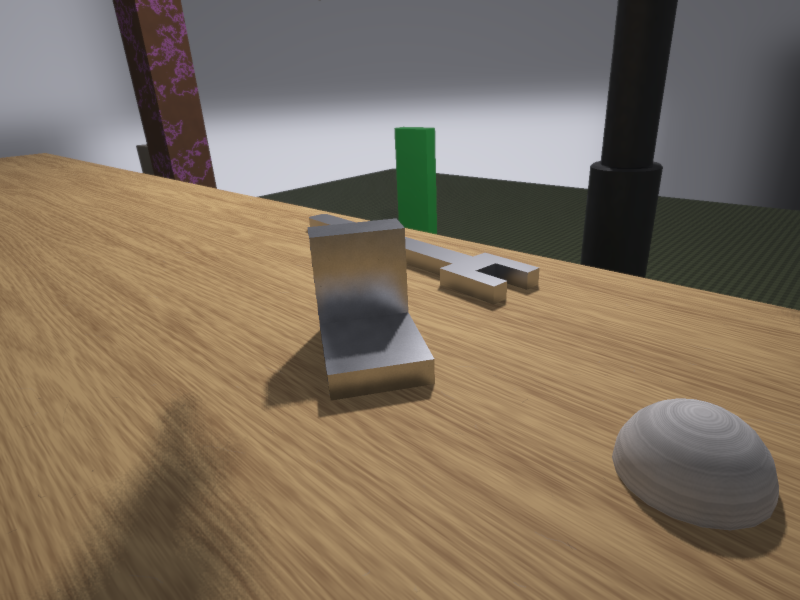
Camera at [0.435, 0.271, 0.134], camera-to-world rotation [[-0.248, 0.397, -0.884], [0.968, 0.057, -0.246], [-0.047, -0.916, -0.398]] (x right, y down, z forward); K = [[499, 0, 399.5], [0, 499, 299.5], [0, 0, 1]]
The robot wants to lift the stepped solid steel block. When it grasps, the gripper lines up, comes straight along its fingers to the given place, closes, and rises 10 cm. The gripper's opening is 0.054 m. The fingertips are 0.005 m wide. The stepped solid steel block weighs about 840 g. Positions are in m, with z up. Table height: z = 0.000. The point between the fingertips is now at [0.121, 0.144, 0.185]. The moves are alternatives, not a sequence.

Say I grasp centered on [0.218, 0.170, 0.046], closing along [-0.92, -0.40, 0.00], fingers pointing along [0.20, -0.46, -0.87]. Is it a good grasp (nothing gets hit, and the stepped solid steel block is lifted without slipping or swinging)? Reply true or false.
false

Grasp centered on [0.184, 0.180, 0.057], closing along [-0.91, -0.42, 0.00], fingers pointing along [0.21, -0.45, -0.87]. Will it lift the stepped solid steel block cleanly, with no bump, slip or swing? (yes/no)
yes

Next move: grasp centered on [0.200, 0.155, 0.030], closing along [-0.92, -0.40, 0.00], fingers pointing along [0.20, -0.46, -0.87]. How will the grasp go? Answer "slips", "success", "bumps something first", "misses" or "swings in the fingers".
success
